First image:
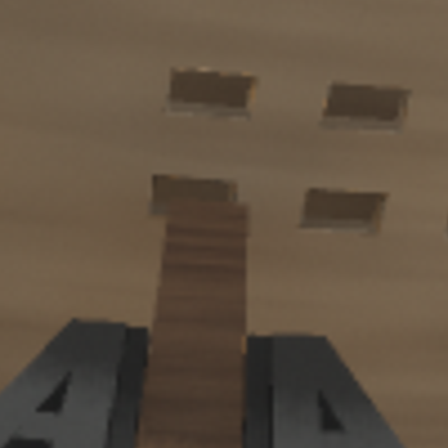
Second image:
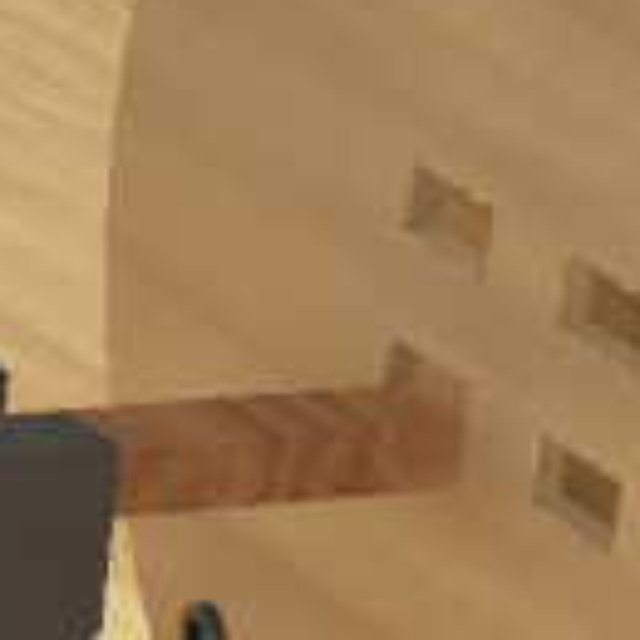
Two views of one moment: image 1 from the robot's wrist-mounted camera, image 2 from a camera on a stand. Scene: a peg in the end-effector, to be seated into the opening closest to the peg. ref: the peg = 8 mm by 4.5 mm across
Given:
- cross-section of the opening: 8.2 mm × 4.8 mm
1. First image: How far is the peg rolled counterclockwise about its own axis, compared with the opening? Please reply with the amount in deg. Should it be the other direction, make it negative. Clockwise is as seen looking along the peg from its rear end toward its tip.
+5

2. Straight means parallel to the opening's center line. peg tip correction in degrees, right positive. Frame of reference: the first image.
-5

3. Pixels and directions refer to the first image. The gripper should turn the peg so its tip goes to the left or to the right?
So the tip goes to the left.

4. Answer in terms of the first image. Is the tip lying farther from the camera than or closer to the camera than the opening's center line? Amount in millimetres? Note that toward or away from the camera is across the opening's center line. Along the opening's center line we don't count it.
Farther, 2.3 mm

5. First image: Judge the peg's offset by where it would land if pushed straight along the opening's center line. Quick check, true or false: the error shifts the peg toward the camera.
False

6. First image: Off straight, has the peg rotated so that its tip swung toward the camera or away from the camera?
Away from the camera

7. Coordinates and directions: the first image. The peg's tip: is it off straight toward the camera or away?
Away, by 4°.
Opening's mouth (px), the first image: [192, 199]
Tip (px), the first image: [207, 220]
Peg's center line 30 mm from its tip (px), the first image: [194, 382]
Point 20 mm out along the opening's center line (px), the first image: [204, 310]
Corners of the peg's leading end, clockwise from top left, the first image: [169, 198], [248, 203], [244, 241], [167, 236]
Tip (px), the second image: [429, 435]
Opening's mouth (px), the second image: [424, 396]
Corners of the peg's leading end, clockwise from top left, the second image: [401, 383], [465, 422], [457, 488], [393, 448]
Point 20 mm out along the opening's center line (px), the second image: [173, 444]
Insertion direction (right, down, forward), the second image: [0.83, -0.17, 0.54]
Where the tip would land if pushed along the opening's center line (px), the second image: [437, 434]
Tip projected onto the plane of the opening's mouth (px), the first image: [207, 216]

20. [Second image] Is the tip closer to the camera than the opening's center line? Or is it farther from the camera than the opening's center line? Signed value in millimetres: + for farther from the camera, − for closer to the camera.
-0.6
